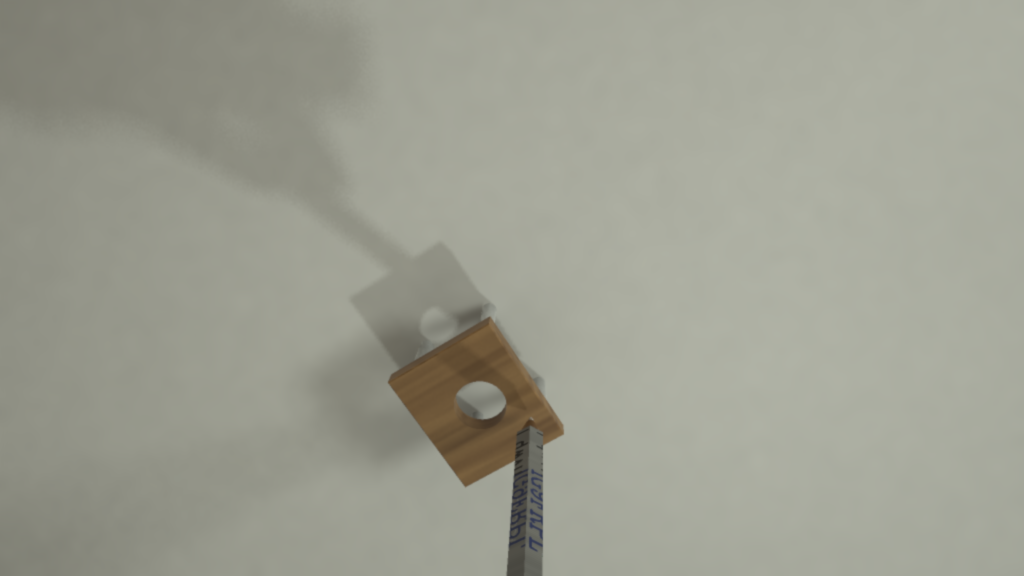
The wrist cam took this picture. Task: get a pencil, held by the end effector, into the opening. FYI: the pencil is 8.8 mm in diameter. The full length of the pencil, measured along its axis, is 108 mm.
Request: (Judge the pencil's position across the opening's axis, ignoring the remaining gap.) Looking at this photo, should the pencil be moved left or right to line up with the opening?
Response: It should be moved left.
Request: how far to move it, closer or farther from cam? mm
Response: closer, 1.5 mm
